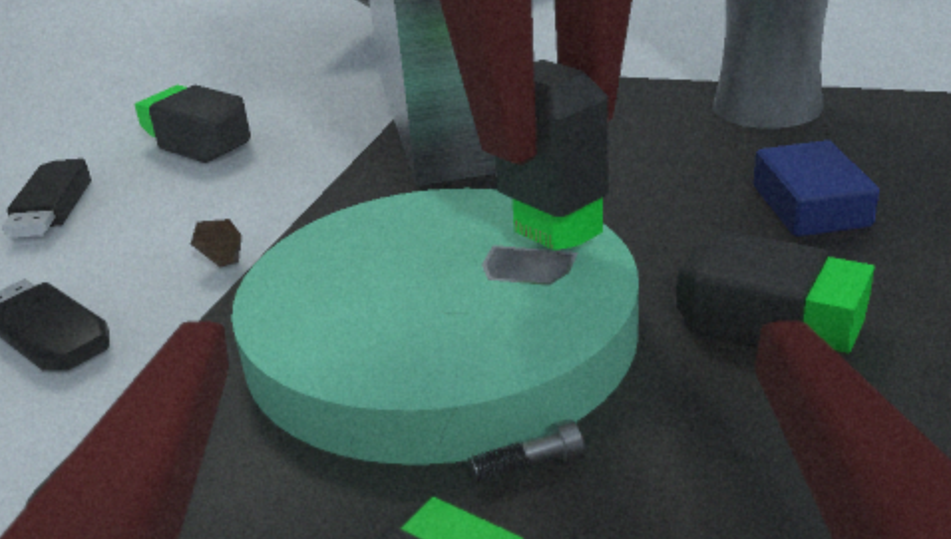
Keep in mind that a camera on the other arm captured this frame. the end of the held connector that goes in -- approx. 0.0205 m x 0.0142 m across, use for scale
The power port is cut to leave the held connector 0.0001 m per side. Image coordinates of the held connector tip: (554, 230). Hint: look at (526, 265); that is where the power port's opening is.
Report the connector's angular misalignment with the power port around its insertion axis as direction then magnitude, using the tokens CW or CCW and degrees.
CW 31.9
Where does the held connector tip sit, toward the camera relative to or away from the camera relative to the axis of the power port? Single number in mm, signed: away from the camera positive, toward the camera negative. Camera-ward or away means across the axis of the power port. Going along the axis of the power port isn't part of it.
5.9
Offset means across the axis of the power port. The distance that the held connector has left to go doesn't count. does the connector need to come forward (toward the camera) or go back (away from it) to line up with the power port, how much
forward, 5.9 mm
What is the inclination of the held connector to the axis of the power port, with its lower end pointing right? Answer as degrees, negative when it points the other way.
0.4
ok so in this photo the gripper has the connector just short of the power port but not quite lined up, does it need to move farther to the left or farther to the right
farther to the left
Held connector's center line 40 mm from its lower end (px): (547, 80)
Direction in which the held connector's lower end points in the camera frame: [0.10, 0.83, 0.55]
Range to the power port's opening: 26.5 cm
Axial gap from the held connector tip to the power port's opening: 6.2 mm
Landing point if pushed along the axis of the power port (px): (554, 252)
